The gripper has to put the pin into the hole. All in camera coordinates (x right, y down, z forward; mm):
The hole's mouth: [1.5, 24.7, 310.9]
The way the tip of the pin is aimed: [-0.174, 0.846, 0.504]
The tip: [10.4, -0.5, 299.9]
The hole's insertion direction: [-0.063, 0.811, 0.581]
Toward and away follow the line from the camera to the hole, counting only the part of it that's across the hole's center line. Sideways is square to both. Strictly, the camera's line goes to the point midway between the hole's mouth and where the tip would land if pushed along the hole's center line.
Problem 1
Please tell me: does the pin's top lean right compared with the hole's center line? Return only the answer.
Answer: Yes

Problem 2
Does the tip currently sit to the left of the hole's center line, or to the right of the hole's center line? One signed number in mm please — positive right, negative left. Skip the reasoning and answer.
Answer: 7

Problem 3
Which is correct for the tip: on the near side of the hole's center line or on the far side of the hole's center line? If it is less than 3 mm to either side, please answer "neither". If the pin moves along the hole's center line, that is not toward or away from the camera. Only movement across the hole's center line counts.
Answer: Far side

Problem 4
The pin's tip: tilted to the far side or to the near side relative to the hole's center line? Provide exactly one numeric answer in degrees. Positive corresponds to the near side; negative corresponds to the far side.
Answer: 5
